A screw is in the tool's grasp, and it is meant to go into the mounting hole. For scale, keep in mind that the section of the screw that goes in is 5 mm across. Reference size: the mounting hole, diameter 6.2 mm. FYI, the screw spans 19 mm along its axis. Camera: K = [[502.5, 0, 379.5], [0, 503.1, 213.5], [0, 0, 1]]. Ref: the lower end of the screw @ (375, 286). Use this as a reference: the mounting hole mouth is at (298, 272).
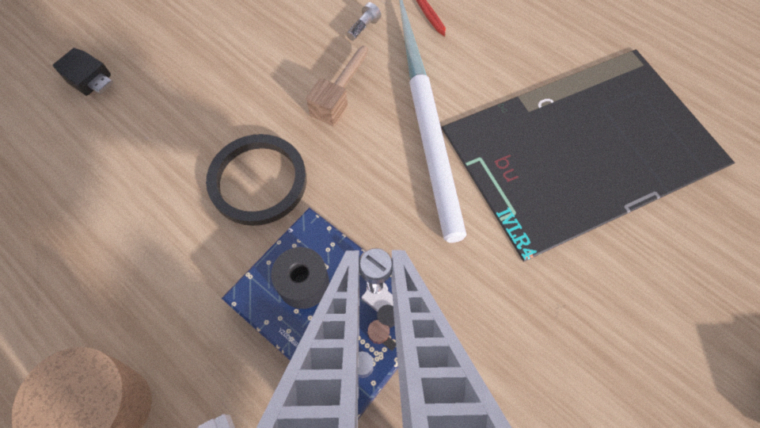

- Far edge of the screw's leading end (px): (373, 279)
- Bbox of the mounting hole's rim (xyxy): [289, 263, 308, 281]
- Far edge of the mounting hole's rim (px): (296, 264)
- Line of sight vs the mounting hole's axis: 20°
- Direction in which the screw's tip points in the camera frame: [-0.02, 0.45, 0.89]
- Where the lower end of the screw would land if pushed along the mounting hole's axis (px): (375, 293)

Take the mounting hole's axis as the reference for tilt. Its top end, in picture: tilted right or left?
right

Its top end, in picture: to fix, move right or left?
left

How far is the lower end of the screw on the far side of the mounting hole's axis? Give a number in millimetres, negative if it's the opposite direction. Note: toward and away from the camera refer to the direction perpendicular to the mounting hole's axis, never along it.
-13.8

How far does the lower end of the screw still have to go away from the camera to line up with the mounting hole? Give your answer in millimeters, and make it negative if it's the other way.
13.8

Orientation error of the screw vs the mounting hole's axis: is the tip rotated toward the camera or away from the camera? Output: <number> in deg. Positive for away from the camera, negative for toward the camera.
-2

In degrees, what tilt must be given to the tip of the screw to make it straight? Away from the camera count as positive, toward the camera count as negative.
+2°
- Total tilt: 3°
